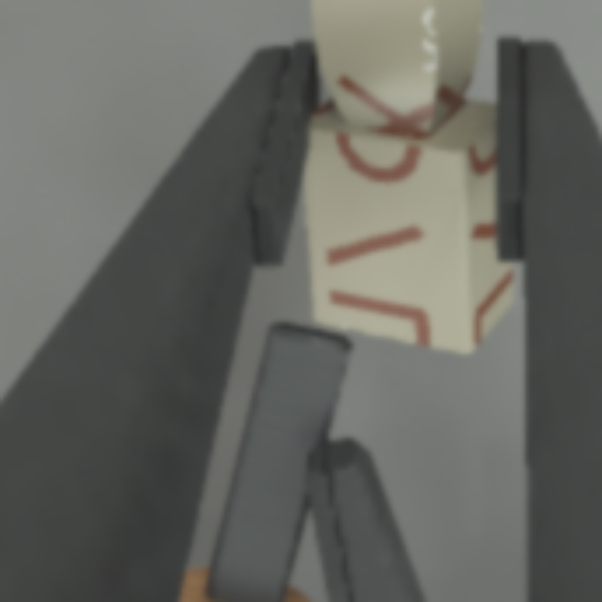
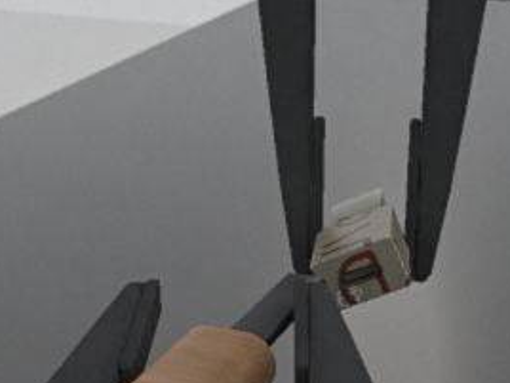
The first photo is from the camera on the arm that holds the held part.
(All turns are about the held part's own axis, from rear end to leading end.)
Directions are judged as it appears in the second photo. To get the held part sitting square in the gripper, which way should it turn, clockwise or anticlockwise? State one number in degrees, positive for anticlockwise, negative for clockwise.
-23
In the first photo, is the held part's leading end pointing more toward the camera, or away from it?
Away
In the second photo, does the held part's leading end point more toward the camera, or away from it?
Toward
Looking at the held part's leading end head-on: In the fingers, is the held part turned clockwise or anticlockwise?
Anticlockwise
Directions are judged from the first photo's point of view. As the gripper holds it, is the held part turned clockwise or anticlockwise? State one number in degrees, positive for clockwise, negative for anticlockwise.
23
